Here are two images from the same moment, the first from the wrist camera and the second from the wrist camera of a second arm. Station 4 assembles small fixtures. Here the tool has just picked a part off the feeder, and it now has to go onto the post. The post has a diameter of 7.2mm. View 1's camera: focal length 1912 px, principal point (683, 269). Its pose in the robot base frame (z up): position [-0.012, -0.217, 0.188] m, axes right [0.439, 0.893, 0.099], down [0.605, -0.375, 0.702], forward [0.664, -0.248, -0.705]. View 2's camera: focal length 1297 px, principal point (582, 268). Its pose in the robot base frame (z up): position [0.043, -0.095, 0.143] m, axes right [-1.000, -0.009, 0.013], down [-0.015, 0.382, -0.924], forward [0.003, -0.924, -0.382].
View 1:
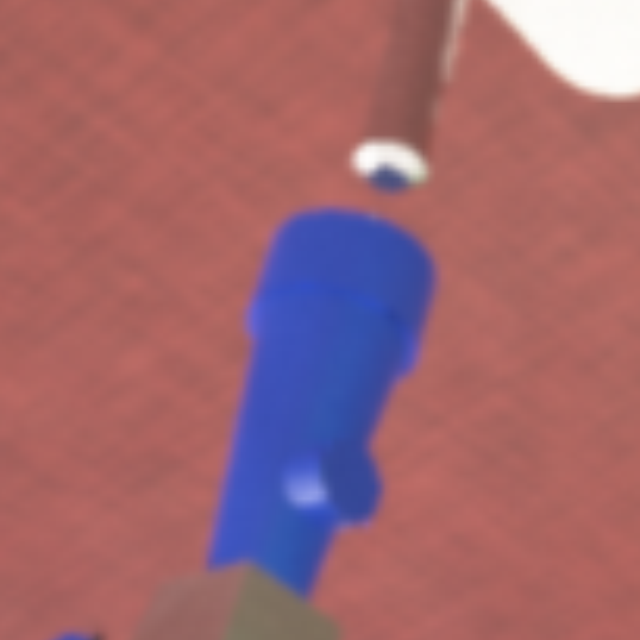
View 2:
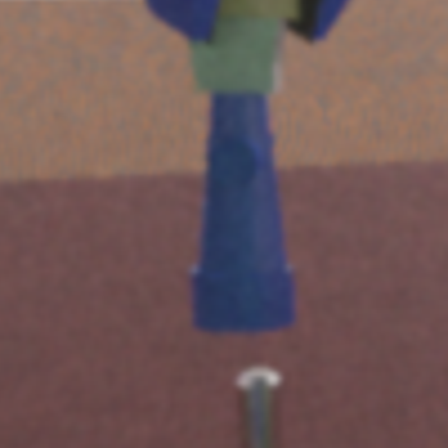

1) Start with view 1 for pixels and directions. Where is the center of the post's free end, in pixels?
(387, 178)
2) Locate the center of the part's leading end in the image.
(355, 261)
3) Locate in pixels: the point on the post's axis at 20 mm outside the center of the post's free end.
(349, 338)
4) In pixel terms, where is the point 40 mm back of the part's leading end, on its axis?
(248, 615)
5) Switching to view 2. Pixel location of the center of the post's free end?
(257, 373)
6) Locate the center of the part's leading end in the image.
(244, 324)
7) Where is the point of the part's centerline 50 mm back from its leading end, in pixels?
(237, 23)
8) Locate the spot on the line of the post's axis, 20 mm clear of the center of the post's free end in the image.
(250, 254)
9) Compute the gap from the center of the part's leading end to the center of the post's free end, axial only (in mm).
7.3 mm
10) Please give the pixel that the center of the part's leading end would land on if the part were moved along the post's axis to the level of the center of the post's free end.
(246, 367)
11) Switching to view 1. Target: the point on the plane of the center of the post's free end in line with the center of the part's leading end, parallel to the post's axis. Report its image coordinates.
(369, 205)
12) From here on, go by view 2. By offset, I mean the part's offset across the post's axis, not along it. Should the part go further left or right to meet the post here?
right
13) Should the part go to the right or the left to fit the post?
It should go to the right.
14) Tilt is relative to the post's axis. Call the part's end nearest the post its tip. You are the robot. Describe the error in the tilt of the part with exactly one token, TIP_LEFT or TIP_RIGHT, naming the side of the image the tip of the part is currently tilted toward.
TIP_LEFT
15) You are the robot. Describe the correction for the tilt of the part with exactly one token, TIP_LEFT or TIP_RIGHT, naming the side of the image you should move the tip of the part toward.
TIP_RIGHT
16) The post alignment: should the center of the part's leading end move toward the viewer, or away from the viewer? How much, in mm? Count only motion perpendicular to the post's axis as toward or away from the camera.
Toward, 4.8 mm
